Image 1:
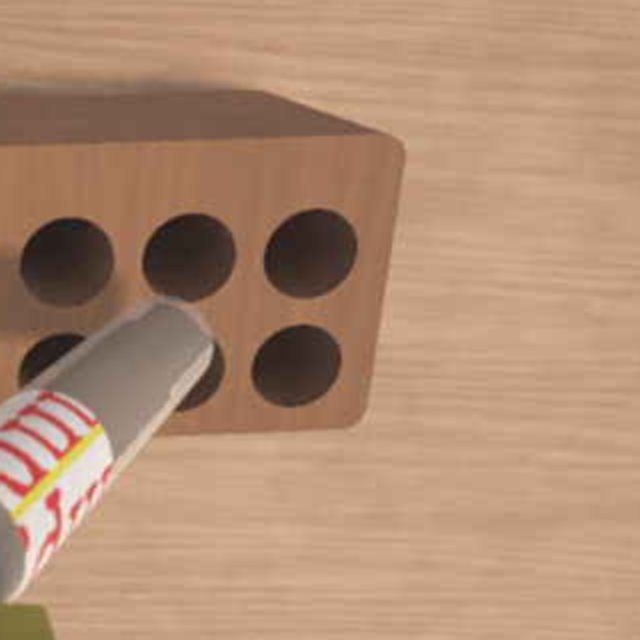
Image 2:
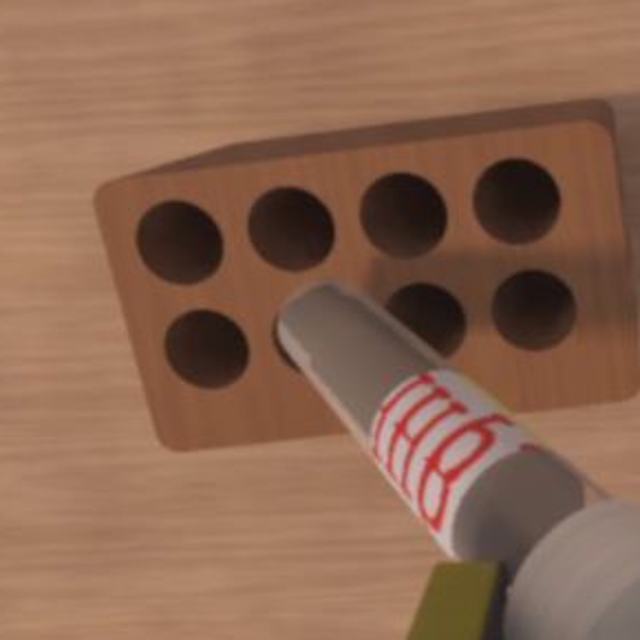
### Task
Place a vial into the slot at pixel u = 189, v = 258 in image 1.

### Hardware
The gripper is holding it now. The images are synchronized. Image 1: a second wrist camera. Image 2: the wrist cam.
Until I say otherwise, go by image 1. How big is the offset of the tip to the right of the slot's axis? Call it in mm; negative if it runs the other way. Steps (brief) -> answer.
Tip at [164, 340], slot at [189, 258]
Gap along the axis ≈ 20.7 mm
Pushed straight in, it lands at [135, 304]
Its miss has a component of 49.3 px left
Scale that way ≈ 4.71 px/mm
Offset = 49.3 / 4.71 = 10.5 mm
Answer: -10.5
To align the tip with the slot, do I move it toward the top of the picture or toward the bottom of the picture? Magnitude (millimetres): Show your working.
Tip at [164, 340], slot at [189, 258]
Gap along the axis ≈ 20.7 mm
Pushed straight in, it lands at [135, 304]
Its miss has a component of 45.3 px toward the bottom of the picture
Scale that way ≈ 4.53 px/mm
Offset = 45.3 / 4.53 = 10.0 mm
Answer: up, 10.0 mm
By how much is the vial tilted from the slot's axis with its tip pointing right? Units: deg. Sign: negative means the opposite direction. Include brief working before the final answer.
Tip at [164, 340]
50 mm back along its center line: [73, 427]
If it were straight, that would be at [266, 469]
The difference has a component of 179.1 px left
At about 6.7 px/mm, that's 179.1 / 6.7 = 26.7 mm
Its rear end leans asin(26.7 / 50) = 32° that way, so its tip points right
Answer: 32
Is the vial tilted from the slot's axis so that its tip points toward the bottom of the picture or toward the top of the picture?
down
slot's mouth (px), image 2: [315, 336]
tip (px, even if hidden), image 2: [323, 319]
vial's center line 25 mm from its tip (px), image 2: [360, 357]
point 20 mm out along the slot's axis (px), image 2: [284, 368]
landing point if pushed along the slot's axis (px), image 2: [352, 291]
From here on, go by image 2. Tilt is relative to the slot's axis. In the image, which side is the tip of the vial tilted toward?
Left
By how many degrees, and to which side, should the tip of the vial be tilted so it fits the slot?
33° to the right
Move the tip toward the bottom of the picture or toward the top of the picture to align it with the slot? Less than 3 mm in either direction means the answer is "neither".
down
